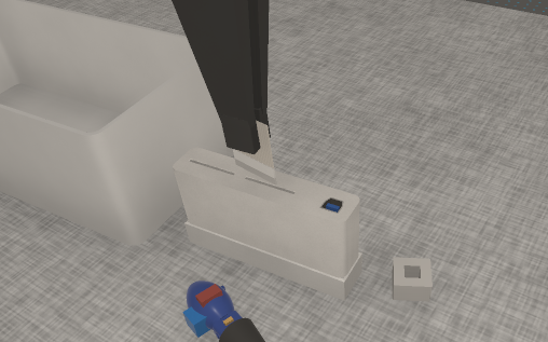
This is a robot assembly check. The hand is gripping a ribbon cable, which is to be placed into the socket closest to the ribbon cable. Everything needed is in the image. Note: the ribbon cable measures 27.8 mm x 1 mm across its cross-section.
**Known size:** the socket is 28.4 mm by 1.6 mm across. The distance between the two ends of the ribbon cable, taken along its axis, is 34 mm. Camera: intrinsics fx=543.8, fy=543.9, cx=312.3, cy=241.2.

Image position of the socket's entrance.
[269, 184]
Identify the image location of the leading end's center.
[255, 174]
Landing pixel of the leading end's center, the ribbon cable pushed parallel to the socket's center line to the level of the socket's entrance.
[257, 181]
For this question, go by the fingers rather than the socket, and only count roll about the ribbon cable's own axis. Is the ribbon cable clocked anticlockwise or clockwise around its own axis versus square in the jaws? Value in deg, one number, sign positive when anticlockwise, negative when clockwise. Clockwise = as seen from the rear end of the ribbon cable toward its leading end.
-12
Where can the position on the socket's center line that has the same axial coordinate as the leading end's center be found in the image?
[268, 177]
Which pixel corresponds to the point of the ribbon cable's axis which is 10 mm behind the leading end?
[252, 157]
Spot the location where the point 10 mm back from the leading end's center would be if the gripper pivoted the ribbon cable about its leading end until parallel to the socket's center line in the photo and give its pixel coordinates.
[253, 157]
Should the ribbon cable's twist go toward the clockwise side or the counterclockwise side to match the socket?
counterclockwise
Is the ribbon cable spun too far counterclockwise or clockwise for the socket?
Clockwise
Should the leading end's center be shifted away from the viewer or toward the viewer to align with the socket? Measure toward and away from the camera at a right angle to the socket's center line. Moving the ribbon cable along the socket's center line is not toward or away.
Toward
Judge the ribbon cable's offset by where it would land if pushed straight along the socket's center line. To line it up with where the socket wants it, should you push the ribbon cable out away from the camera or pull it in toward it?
Pull in
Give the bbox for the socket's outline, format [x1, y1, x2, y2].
[244, 176, 294, 193]
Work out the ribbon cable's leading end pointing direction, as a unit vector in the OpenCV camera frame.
[0.07, 0.70, 0.72]
